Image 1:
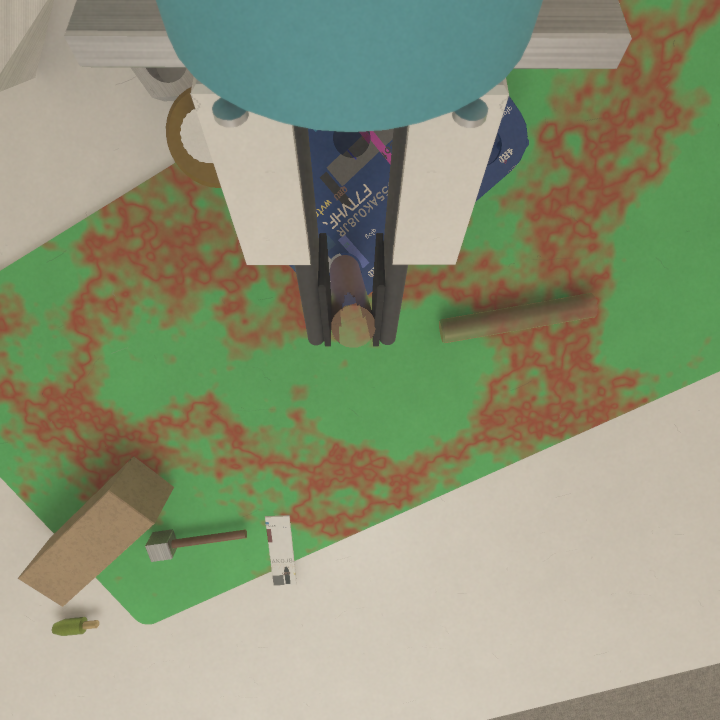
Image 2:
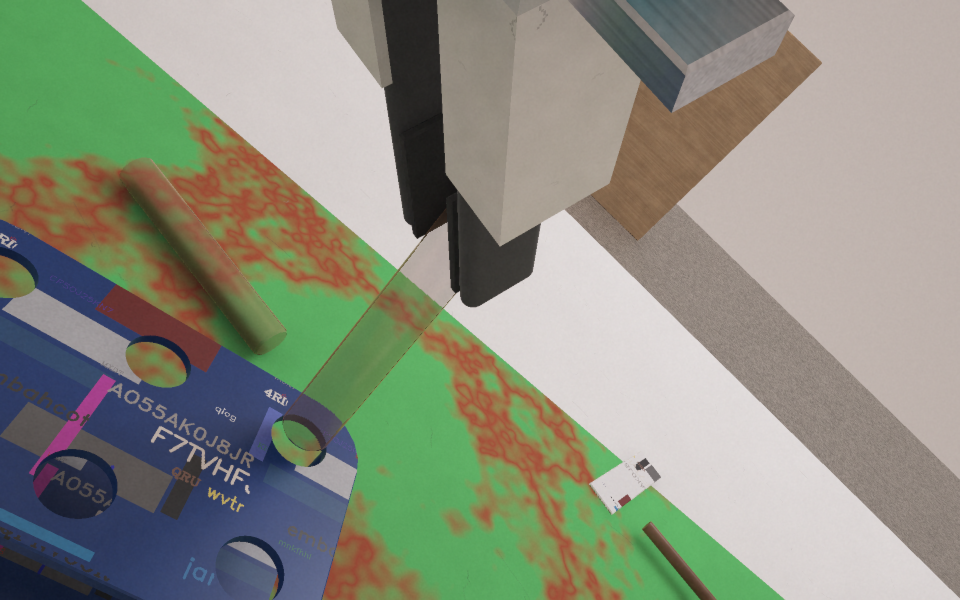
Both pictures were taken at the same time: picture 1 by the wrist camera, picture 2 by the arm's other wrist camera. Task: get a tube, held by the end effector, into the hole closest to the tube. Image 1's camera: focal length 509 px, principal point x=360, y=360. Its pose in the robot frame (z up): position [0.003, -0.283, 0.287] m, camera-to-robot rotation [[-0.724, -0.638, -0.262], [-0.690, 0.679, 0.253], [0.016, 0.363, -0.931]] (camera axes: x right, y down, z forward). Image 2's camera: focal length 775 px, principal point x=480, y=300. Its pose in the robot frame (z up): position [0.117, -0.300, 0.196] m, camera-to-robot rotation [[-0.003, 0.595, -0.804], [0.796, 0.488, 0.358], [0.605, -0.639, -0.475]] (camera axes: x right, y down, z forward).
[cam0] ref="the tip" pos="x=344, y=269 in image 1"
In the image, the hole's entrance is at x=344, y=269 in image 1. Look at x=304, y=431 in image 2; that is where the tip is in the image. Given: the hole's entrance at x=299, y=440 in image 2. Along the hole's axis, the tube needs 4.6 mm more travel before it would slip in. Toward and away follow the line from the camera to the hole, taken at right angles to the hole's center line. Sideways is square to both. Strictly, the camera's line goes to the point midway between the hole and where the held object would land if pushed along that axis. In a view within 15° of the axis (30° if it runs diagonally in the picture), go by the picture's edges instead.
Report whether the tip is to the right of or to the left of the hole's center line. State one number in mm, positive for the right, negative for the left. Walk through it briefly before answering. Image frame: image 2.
Tip at x=304, y=431, hole at x=299, y=440
Gap along the axis ≈ 4.6 mm
Pushed straight in, it lands at x=296, y=441
Its miss has a component of 1.9 px to the left
Scale that way ≈ 3.73 px/mm
Offset = 1.9 / 3.73 = 0.5 mm
So: -0.5
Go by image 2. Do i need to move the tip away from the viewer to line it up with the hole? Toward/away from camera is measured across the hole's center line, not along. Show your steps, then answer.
Tip at x=304, y=431, hole at x=299, y=440
Gap along the axis ≈ 4.6 mm
Pushed straight in, it lands at x=296, y=441
Its miss has a component of 2.8 px toward the viewer
Scale that way ≈ 2.73 px/mm
Offset = 2.8 / 2.73 = 1.0 mm
So: Yes
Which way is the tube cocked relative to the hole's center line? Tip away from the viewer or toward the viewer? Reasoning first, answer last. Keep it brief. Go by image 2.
If it were straight, the tube would be seen about 46° from end-on
It's seen about 48° from end-on
Its back end leans 48 - 46 = 2° away from the viewer, so its tip points toward the viewer
So: Toward
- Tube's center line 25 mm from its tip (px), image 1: x=346, y=281
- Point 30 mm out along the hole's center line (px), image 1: x=344, y=283
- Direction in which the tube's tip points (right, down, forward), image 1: [-0.06, -0.37, 0.93]
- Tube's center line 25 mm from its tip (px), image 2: x=353, y=372
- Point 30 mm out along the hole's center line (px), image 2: x=358, y=373
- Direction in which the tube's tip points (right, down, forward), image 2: [-0.59, 0.67, 0.45]
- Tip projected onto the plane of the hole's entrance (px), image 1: x=344, y=267
